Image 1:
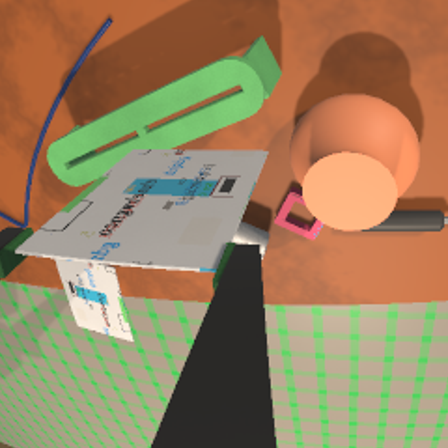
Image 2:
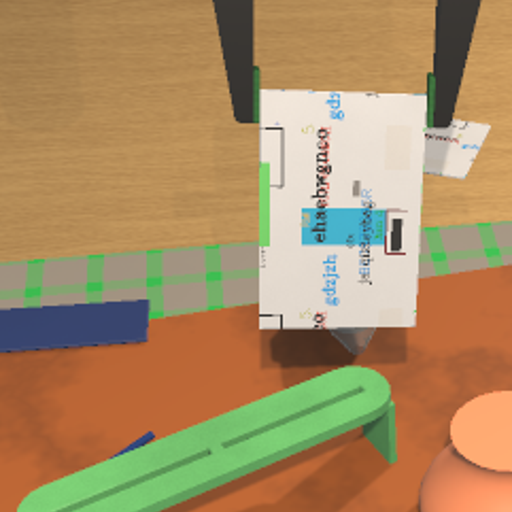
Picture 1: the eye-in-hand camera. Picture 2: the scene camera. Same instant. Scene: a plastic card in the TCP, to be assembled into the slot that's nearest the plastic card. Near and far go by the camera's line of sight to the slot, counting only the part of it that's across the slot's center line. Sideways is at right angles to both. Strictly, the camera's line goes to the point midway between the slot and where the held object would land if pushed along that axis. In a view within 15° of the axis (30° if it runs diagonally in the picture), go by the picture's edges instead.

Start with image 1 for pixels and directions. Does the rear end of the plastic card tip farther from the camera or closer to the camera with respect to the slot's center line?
closer
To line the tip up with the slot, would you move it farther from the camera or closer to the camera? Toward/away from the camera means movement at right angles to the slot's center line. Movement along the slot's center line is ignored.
farther
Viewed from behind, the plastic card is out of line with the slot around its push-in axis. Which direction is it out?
Clockwise
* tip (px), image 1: (198, 151)
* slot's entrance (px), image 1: (189, 110)
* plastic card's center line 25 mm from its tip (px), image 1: (180, 173)
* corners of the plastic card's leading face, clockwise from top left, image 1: (137, 148), (264, 150), (264, 152), (137, 151)
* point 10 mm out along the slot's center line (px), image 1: (181, 120)
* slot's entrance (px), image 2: (294, 415)
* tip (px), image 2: (338, 327)
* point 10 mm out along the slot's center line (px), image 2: (292, 395)
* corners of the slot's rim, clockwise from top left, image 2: (220, 442), (359, 385), (364, 390), (224, 447)
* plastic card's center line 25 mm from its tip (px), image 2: (340, 262)
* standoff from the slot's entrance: 38 mm
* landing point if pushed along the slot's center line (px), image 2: (344, 407)
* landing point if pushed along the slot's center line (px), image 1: (226, 108)
